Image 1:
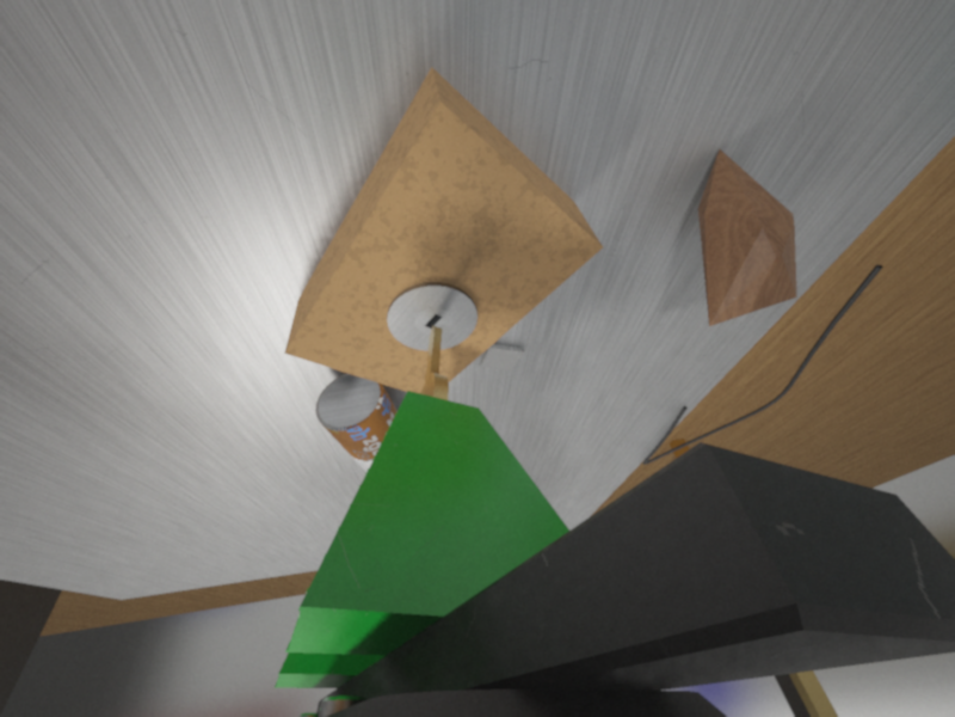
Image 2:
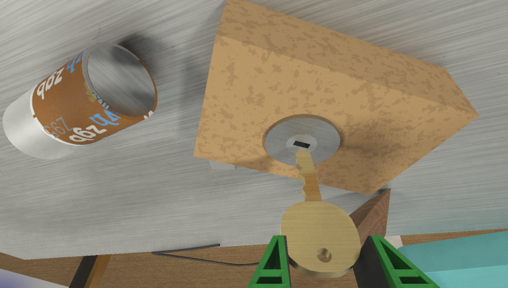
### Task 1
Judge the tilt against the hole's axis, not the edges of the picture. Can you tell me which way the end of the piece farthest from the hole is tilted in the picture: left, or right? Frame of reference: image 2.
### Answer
Right

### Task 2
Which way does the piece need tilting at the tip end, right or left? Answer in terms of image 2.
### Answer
Right

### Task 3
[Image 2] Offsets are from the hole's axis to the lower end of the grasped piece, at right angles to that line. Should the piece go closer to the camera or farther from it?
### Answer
Closer

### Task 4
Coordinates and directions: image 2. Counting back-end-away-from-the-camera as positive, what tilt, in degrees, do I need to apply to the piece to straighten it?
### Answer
8 degrees

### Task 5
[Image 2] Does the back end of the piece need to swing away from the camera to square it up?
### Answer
Yes

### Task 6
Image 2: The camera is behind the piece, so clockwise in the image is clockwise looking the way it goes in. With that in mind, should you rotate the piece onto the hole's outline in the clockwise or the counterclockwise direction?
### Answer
Rotate it in the clockwise direction.
